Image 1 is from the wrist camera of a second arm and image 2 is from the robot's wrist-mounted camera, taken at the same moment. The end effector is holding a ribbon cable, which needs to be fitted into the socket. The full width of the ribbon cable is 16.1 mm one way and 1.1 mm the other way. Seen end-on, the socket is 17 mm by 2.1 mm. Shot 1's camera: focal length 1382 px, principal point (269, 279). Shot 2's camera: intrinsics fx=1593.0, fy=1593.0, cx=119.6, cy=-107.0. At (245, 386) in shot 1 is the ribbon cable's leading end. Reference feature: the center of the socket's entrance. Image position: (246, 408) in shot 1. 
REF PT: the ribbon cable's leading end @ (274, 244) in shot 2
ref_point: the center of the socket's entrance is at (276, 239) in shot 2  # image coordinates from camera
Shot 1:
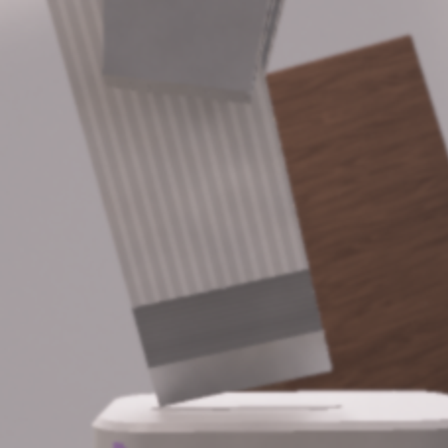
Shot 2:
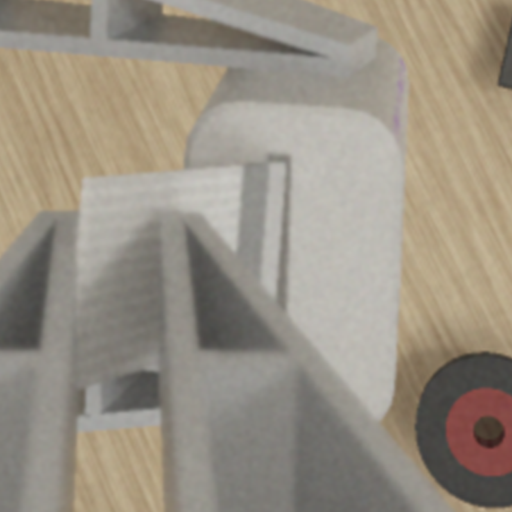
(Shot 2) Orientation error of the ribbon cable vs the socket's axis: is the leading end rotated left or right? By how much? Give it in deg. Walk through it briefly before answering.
Leading end at (274, 244)
30 mm back along its center line: (131, 273)
If it were straight, that would be at (237, 366)
The difference has a component of 128.9 px left
At about 12.46 px/mm, that's 128.9 / 12.46 = 10.3 mm
Its rear end leans asin(10.3 / 30) = 20° that way, so its leading end points right
Answer: 20° right

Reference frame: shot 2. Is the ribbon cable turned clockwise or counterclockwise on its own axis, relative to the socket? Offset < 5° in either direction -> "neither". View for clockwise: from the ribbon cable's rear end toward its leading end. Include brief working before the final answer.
Across its leading end, its midline runs from (267, 327) to (280, 161)
Matched to the socket, that would run from (267, 327) to (280, 161)
So it's rolled about 0°
Answer: neither

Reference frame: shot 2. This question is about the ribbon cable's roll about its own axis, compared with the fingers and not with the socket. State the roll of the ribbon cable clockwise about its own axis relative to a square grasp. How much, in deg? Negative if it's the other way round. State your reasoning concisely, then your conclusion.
Across its leading end, its midline runs from (267, 327) to (280, 161)
Square in the fingers, that would run from (274, 328) to (273, 161)
So it's rolled about 5° clockwise
Answer: +5

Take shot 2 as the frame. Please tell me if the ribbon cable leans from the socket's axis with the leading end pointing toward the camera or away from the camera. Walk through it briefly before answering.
Leading end at (274, 244)
30 mm back along its center line: (131, 273)
If it were straight, that would be at (237, 366)
The difference has a component of 43.3 px toward the camera
At about 11.73 px/mm, that's 43.3 / 11.73 = 3.7 mm
Its rear end leans asin(3.7 / 30) = 7° that way, so its leading end points away from the camera
Answer: away
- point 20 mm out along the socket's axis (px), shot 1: (244, 188)
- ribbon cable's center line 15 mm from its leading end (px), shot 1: (206, 234)
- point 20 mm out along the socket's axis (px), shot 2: (254, 313)
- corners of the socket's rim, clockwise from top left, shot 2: (268, 155), (289, 156), (284, 322), (264, 320)
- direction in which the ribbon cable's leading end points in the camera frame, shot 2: [0.47, 0.11, 0.87]
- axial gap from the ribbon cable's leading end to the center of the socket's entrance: 2.0 mm
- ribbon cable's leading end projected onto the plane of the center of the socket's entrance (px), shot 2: (276, 237)
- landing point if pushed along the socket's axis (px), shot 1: (245, 408)
